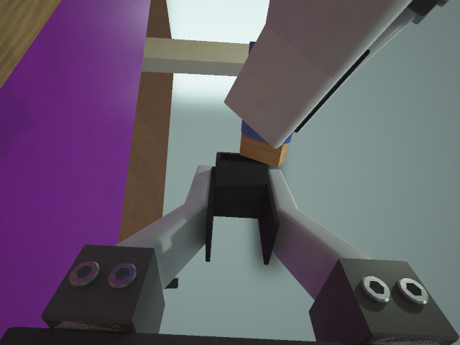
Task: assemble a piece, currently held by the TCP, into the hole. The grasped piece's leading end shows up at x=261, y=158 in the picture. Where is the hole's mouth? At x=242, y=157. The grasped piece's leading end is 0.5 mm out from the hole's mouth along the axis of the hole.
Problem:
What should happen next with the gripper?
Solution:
Swing the piece's rear end 3° away from the viewer, pivoting on its tip. Turn it 34° anticlockwise, as seen from its rear end. Move the piece 0.71 cm to the left. Then slide it straight in.
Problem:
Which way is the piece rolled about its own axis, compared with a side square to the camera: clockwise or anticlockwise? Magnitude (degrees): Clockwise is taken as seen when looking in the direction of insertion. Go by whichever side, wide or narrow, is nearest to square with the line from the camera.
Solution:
Clockwise, 23°
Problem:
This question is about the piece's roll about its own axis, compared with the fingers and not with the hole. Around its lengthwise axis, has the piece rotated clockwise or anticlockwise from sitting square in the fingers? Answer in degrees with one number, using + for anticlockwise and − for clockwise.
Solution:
-3
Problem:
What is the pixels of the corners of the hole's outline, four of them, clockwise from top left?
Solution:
x=220, y=153, x=262, y=155, x=264, y=162, x=220, y=159
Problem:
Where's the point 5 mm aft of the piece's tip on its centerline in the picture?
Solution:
x=263, y=145
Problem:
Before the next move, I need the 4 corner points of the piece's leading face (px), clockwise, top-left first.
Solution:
x=240, y=155, x=247, y=150, x=283, y=162, x=277, y=167
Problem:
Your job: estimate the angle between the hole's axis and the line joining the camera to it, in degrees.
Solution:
67°
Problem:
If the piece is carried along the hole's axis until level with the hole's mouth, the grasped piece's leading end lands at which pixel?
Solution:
x=261, y=159
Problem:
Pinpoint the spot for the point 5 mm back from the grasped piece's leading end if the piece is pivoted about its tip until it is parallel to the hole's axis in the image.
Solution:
x=263, y=145
